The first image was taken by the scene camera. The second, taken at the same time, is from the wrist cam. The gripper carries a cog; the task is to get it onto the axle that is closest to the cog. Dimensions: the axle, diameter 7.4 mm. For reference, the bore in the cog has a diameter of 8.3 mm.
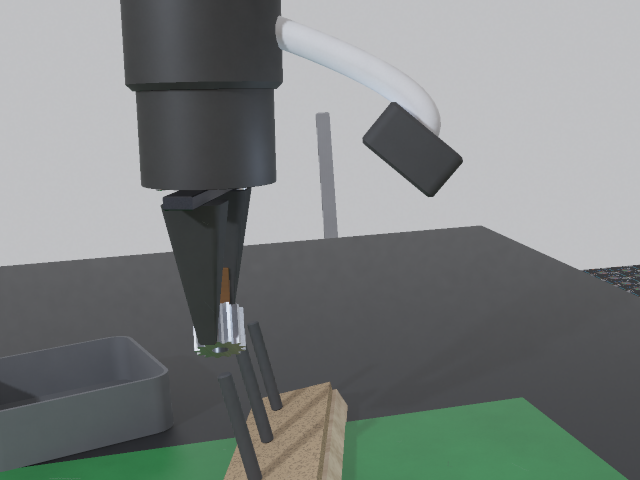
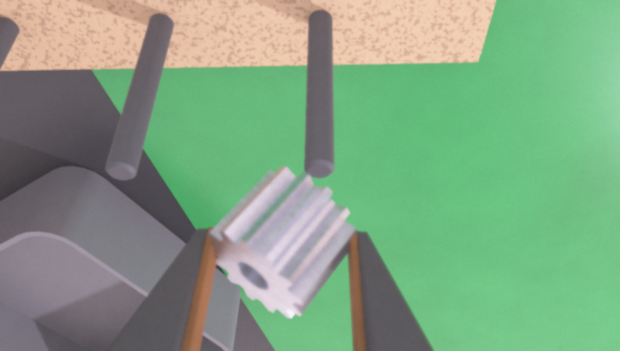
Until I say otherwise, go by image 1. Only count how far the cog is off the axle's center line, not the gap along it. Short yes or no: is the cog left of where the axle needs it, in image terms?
No

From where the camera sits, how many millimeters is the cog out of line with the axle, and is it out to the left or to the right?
2 mm, to the right

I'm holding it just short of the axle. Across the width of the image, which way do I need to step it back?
To the left.

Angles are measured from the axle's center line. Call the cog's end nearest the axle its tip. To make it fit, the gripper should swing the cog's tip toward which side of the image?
Right

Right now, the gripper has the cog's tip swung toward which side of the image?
Left

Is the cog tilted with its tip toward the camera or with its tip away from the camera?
It's tilted 32° with its tip toward the camera.

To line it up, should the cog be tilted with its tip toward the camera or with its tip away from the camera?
Tilt it 32° with its tip away from the camera.

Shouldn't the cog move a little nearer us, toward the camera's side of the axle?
Yes

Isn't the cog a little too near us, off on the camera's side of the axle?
No
